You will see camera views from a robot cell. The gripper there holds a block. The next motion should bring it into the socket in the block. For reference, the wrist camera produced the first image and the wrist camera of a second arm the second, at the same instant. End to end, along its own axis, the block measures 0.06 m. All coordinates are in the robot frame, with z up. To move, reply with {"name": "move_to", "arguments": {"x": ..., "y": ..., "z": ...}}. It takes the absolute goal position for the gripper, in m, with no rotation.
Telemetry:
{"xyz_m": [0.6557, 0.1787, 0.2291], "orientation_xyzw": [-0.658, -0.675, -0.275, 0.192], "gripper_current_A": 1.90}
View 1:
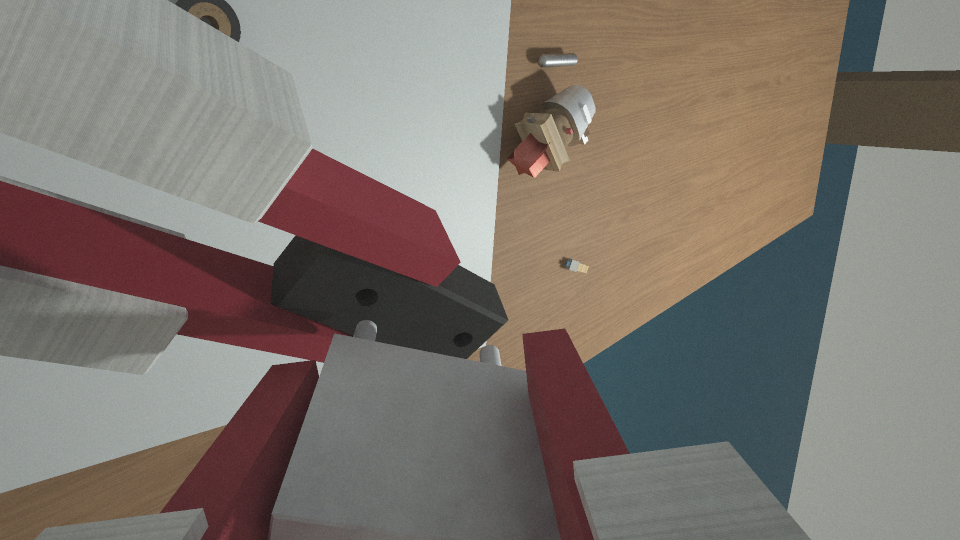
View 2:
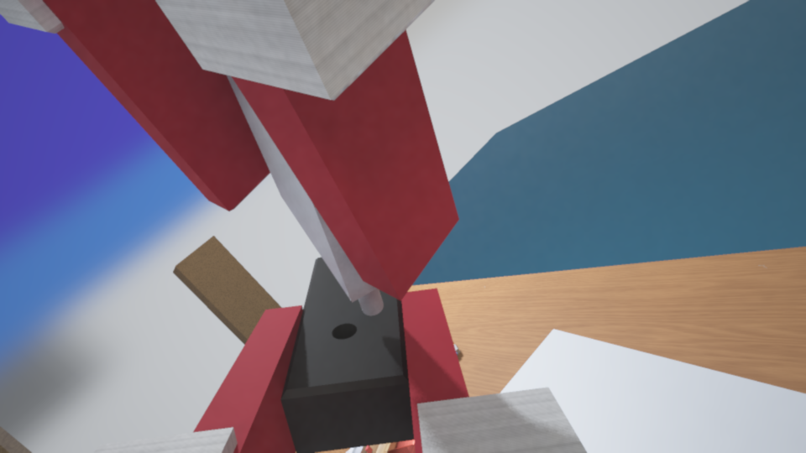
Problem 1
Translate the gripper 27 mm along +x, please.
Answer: {"name": "move_to", "arguments": {"x": 0.6827, "y": 0.1787, "z": 0.2291}}
